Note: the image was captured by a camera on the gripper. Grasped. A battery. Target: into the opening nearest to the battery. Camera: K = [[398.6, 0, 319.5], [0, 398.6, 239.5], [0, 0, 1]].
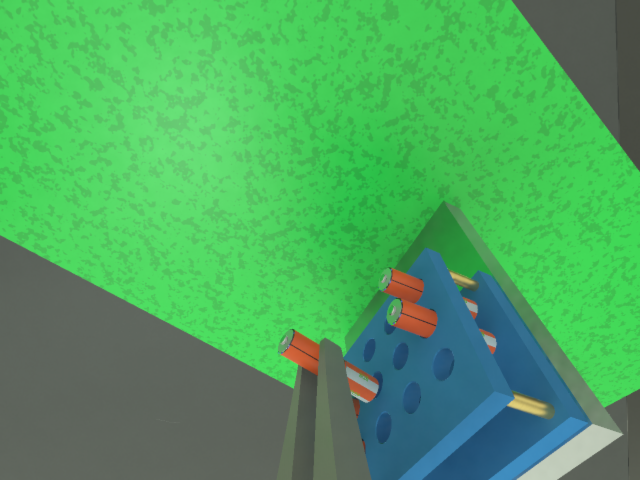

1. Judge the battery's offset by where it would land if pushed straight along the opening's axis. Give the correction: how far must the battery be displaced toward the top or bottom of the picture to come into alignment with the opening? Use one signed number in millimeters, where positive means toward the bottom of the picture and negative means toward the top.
-2.7 mm
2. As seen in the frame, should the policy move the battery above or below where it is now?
Above
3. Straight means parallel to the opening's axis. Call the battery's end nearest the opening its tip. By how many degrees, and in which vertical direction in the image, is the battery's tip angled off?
11° down
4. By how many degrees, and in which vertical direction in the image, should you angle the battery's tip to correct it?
11° up
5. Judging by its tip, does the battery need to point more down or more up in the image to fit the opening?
up
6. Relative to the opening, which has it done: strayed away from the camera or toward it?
toward
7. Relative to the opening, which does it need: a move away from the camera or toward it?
away
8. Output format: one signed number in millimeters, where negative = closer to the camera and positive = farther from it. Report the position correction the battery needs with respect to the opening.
2.7
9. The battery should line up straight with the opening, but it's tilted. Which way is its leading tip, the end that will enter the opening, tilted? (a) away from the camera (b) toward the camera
a
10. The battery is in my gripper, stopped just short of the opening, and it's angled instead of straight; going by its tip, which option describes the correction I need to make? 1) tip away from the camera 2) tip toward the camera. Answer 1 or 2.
2
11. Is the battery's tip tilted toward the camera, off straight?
No.
